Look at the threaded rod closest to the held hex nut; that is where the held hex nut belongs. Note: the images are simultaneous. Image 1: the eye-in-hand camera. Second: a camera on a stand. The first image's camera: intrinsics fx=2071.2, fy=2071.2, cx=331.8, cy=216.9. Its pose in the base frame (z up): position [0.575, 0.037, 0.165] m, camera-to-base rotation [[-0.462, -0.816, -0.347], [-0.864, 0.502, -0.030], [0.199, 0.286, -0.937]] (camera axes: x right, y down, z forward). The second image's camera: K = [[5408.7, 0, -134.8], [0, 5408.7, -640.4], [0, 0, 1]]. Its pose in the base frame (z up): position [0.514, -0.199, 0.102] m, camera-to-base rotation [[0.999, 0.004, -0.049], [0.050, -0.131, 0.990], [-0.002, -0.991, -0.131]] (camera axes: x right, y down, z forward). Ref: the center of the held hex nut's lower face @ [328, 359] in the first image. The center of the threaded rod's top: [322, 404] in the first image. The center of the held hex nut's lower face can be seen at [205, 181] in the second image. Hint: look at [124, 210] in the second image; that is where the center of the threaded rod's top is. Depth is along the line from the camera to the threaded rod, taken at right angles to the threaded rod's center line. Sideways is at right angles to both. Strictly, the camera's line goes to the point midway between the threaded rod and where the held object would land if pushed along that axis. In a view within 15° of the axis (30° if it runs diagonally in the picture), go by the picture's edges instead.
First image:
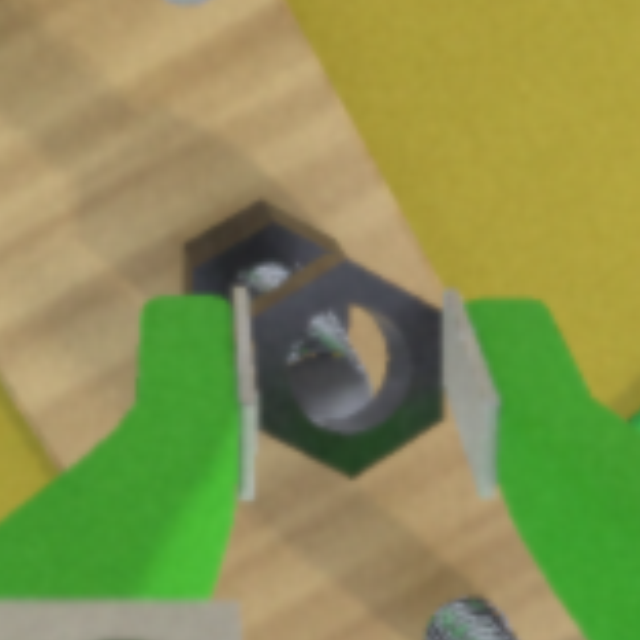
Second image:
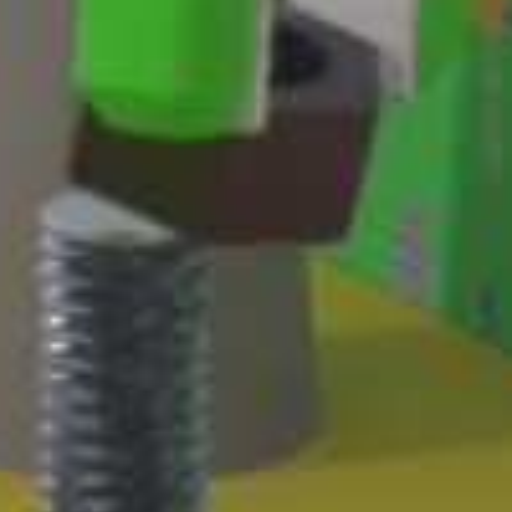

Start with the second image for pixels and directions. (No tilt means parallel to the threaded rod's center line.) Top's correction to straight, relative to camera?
8° away from the camera.
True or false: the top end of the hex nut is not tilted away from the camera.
True
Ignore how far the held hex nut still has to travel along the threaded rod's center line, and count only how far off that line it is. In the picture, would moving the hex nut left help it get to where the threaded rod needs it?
Yes
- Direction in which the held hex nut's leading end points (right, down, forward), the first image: [-0.22, -0.03, 0.98]
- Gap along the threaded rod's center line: 2 mm
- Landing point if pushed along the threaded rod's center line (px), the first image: [322, 349]
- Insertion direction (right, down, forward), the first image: [-0.20, -0.29, 0.94]
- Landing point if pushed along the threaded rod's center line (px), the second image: [205, 223]
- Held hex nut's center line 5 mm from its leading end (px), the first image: [344, 366]
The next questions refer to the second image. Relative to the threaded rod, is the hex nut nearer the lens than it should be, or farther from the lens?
Nearer
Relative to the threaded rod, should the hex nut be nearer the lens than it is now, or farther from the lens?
Farther
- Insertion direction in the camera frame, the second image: [0.00, 0.99, 0.13]
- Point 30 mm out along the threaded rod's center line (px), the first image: [424, 599]
